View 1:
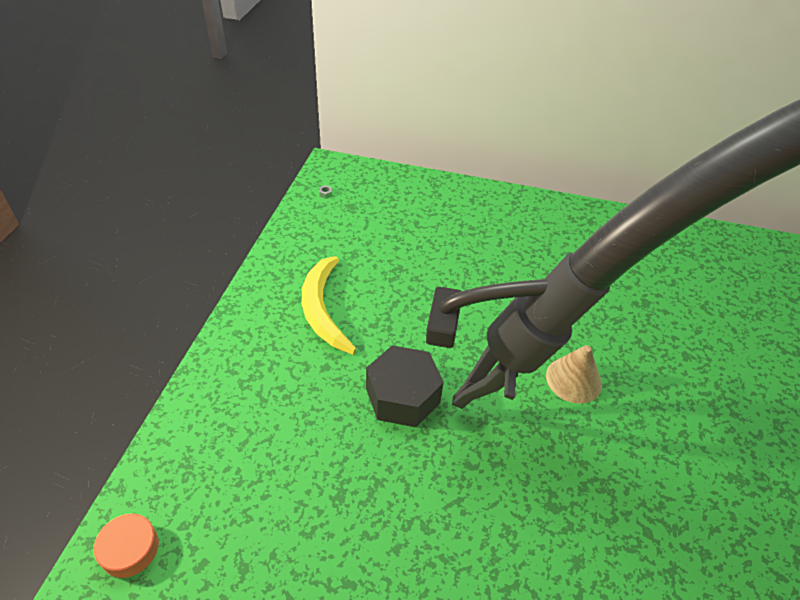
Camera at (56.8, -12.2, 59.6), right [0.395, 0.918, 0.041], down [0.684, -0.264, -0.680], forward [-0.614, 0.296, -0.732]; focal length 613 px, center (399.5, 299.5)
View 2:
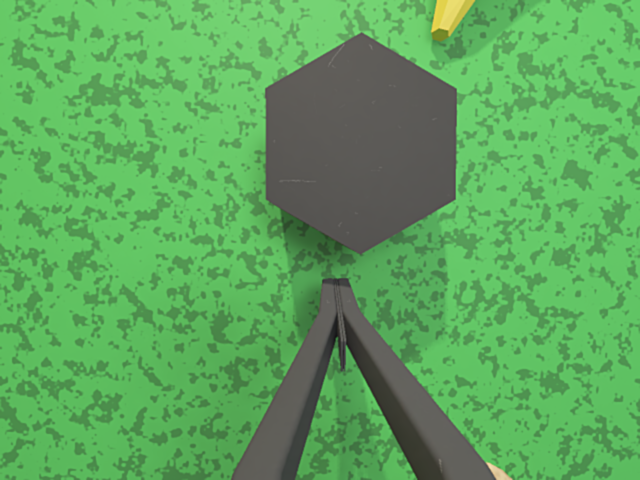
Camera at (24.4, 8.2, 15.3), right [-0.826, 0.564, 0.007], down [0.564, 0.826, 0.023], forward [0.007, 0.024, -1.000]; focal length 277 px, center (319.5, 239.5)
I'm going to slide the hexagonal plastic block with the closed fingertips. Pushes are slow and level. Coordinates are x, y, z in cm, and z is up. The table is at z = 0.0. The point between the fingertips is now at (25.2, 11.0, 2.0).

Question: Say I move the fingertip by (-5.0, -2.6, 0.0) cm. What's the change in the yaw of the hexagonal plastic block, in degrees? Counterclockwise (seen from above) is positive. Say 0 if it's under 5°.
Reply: 29

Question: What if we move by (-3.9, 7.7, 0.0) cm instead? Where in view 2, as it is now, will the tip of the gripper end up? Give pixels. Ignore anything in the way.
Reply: (491, 375)

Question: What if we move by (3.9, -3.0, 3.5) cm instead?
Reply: (202, 303)

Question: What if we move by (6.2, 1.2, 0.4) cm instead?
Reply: (240, 387)
